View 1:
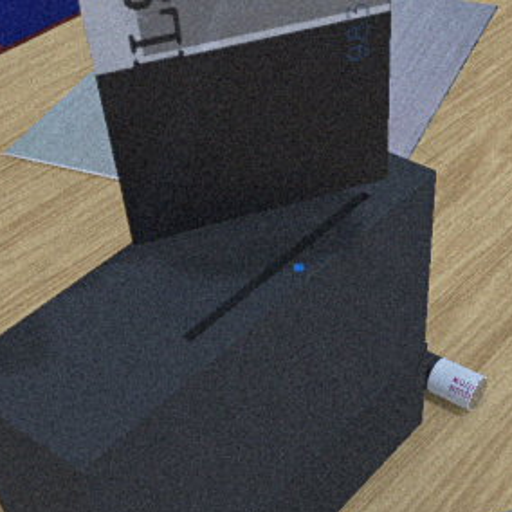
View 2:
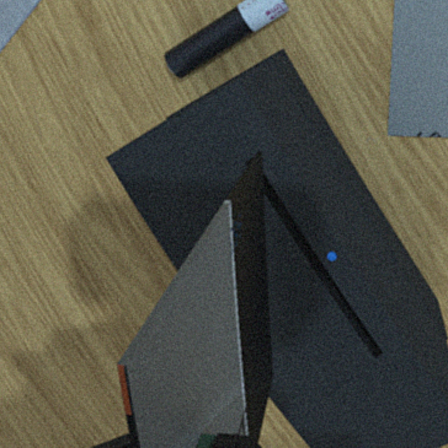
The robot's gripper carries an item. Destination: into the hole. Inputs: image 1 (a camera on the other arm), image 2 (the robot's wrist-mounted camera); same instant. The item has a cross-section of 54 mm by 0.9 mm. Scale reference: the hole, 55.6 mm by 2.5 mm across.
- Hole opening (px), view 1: [282, 261]
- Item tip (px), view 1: [264, 210]
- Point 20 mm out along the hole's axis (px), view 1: [276, 174]
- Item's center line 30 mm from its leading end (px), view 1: [250, 69]
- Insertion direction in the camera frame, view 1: [0.02, 0.66, 0.75]
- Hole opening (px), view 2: [316, 264]
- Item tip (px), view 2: [265, 270]
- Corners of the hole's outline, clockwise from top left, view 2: [244, 162], [254, 157], [383, 353], [374, 358]
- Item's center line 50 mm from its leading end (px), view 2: [222, 397]
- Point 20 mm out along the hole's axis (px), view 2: [310, 302]
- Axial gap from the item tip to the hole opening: 5.0 mm
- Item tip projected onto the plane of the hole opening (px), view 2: [268, 262]
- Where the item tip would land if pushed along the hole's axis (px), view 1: [265, 230]

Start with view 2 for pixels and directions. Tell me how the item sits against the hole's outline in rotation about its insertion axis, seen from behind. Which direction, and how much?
Clockwise, 30.0 degrees

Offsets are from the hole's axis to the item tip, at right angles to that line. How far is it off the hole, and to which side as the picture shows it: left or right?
10.4 mm to the left

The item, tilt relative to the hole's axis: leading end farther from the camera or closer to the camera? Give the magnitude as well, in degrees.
0.0°

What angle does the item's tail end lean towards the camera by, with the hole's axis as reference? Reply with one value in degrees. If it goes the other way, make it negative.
0.0

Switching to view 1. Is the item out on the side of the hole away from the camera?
Yes
